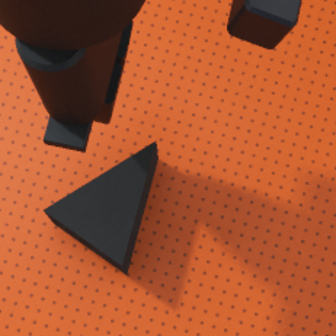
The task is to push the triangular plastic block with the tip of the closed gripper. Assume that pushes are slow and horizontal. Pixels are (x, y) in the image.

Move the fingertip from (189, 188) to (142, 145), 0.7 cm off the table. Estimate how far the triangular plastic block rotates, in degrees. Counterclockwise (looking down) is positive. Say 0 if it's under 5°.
24
